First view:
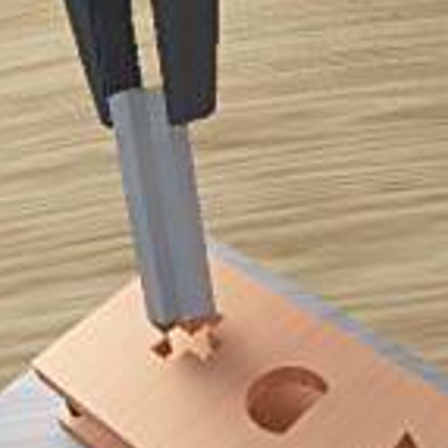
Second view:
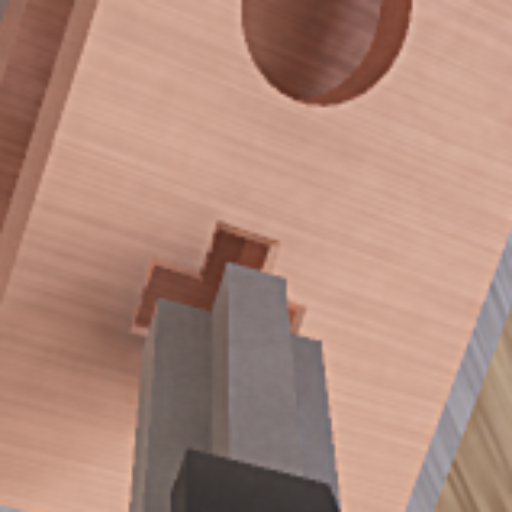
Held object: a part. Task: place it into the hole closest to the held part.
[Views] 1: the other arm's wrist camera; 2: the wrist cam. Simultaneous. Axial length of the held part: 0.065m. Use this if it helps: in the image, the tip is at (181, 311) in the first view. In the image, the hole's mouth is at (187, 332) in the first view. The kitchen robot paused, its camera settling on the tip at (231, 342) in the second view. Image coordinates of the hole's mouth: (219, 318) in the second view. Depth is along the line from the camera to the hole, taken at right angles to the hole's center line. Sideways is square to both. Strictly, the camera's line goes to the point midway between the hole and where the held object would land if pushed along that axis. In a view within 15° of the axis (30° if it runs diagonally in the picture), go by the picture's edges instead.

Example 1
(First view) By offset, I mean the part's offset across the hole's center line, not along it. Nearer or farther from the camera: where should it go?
nearer

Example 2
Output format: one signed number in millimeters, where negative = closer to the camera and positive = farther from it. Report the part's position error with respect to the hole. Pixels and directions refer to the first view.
2.0

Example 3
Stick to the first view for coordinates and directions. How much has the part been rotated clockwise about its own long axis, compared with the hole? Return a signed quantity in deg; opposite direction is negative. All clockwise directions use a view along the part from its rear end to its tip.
-8

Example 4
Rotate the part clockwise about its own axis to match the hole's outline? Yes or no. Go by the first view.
yes

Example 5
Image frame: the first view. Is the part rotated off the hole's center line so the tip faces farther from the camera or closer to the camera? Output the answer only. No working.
closer

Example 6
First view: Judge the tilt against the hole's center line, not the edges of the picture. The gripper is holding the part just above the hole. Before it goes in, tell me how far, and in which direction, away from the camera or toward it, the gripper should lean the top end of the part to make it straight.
27 degrees, toward the camera
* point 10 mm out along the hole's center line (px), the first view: (181, 309)
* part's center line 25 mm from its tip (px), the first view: (167, 228)
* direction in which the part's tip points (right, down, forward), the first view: [0.11, 0.88, 0.46]
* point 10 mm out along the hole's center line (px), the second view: (253, 336)
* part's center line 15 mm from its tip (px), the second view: (232, 401)
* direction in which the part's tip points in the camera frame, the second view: [0.00, -0.53, 0.85]
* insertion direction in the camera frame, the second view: [-0.41, -0.31, 0.86]
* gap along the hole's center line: 7.1 mm
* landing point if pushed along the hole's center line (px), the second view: (208, 329)
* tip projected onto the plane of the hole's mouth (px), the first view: (185, 328)

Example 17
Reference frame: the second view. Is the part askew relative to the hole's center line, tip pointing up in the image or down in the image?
up

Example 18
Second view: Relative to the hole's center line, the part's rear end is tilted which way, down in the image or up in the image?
down
